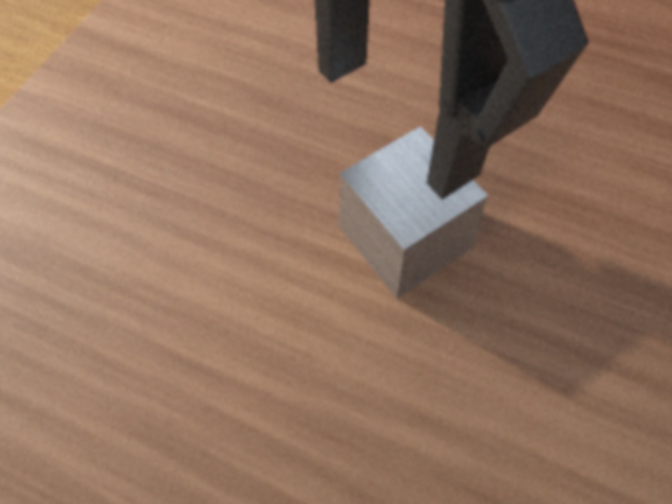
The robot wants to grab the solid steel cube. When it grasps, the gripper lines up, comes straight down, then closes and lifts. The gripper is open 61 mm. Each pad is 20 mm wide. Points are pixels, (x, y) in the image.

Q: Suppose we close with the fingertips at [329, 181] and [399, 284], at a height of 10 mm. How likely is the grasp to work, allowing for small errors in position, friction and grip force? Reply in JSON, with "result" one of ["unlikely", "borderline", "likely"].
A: {"result": "borderline"}
